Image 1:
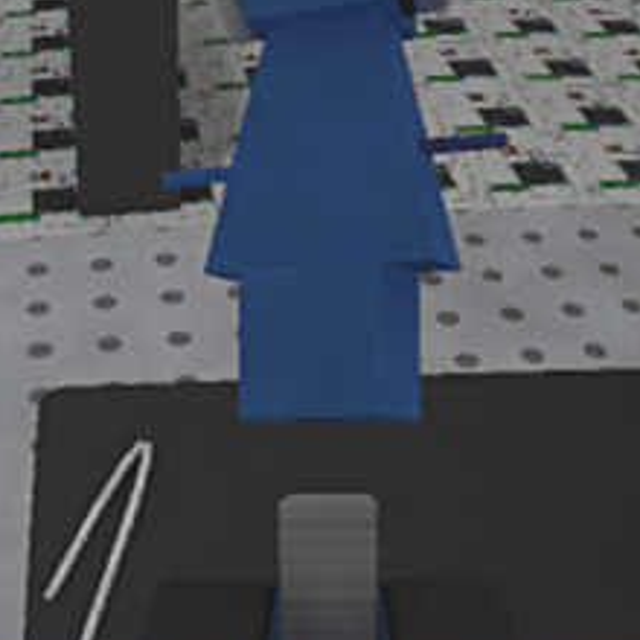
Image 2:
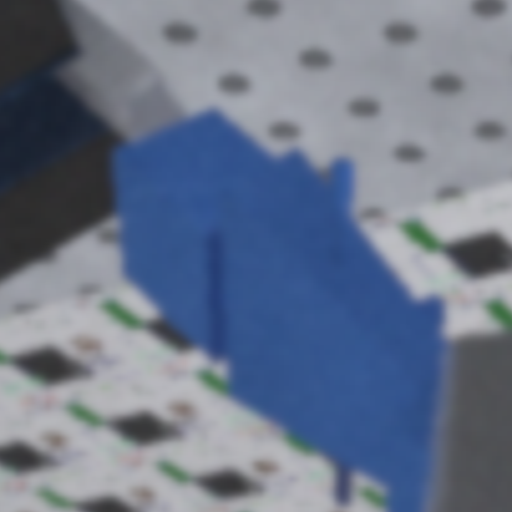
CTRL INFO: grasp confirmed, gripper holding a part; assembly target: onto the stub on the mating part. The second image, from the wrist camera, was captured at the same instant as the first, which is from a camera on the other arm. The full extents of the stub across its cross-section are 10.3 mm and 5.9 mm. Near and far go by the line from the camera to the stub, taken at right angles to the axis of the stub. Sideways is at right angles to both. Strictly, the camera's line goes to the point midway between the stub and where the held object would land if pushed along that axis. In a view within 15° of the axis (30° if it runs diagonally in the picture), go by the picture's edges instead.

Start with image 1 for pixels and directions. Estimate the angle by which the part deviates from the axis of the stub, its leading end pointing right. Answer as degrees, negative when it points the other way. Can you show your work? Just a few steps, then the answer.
Leading end at (330, 420)
30 mm back along its center line: (331, 143)
If it were straight, that would be at (327, 142)
The difference has a component of 3.7 px right
At about 9.26 px/mm, that's 3.7 / 9.26 = 0.4 mm
Its back end leans asin(0.4 / 30) = 1° that way, so its leading end points left
So: -1
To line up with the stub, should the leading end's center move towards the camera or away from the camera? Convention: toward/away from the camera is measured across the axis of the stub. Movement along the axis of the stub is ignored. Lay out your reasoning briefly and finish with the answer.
Image 1: leading end at (330, 420), stub at (327, 495)
Image 2: leading end at (168, 191), stub at (159, 119)
Let g be the gap along the axis, d the offset away from image 1's camera, and s the offset to the right in image 1
s ≈ 0.3 mm
In image 1 it looks 7.9 mm out along the axis: 1.0 g + 0.03 d = 7.9
In image 2 it looks 4.8 mm across the axis (down is positive): -0.98 d + 0.18 s = 4.8
Solving: g = 8.0 mm, d = -4.8 mm
So: Away
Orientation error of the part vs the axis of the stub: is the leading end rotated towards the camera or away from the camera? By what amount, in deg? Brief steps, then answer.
If it were straight, the part would be seen about 91° from end-on
It's seen about 92° from end-on
Its back end leans 92 - 91 = 1° away from the camera, so its leading end points towards the camera
So: Towards, 1°
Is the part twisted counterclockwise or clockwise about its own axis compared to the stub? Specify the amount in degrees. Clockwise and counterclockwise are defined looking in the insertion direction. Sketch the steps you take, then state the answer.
Across its leading end, its midline runs from (261, 421) to (402, 419)
Matched to the stub, that would run from (252, 419) to (407, 420)
So it's rolled about 24° clockwise
So: Clockwise, 24°
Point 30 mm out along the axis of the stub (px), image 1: (325, 224)
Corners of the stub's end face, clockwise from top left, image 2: (124, 107), (158, 78), (193, 130), (160, 159)
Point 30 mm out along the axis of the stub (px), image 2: (335, 272)
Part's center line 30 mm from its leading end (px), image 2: (354, 359)
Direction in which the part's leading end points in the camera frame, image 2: [-0.66, -0.45, 0.60]
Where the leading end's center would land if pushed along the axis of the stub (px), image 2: (124, 152)
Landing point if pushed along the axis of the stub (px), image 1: (330, 497)
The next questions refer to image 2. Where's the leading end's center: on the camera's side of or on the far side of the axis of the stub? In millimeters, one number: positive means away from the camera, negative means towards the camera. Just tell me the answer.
-0.5
